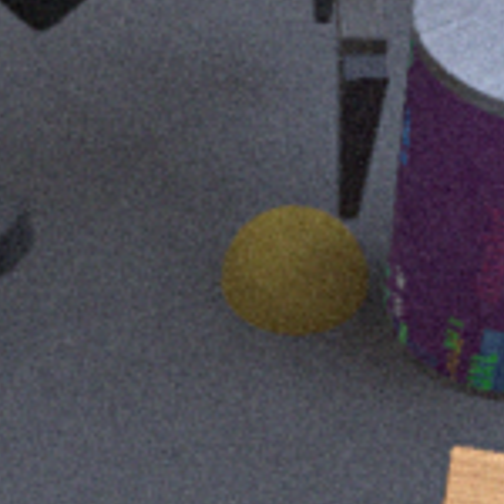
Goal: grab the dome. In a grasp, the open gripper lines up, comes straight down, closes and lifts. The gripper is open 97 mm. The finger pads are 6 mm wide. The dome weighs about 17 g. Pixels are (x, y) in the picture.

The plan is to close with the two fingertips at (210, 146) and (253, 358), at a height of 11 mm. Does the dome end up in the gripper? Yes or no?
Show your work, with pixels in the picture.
Way in: clear.
The fingers overlap it by 6 mm from their tips.
They only catch its edge, so the first finger pushes it aside.
Answer: No
